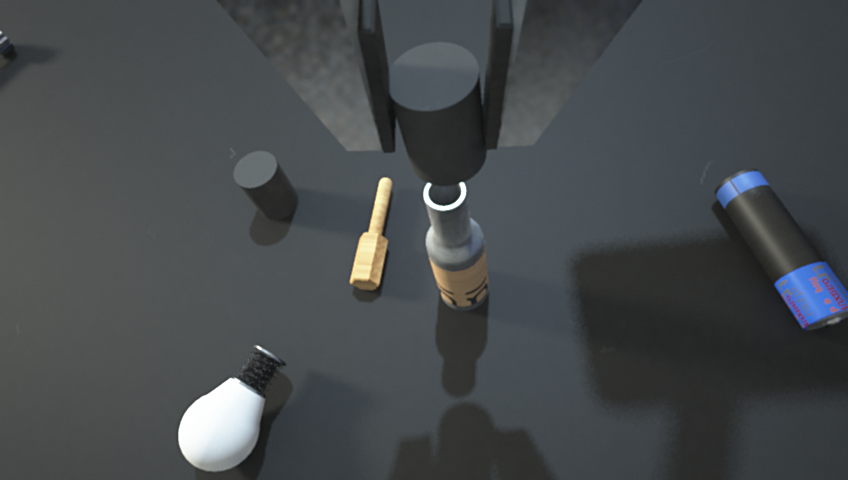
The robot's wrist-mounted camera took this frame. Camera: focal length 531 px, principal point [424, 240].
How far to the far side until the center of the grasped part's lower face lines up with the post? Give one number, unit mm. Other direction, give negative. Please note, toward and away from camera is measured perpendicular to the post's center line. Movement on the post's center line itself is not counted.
4.1

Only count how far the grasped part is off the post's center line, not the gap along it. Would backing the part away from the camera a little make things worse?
No

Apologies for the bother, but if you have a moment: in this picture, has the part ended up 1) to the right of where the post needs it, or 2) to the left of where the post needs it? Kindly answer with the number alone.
1

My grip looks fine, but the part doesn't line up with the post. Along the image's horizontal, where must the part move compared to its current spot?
To the left of it.

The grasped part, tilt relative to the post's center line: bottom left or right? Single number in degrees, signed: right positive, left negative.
1

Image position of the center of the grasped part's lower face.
[448, 155]

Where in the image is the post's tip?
[444, 191]

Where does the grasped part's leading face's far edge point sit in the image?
[442, 126]

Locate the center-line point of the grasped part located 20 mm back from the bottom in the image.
[433, 84]

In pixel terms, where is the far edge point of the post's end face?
[441, 174]

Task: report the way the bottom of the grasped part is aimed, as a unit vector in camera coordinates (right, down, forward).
[0.16, 0.48, 0.86]

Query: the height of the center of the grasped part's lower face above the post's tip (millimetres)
18.9 mm

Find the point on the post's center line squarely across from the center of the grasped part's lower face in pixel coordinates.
[434, 141]

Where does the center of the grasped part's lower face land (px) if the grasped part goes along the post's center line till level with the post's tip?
[456, 204]

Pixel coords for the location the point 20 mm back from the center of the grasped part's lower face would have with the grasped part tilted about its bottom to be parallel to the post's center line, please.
[435, 84]
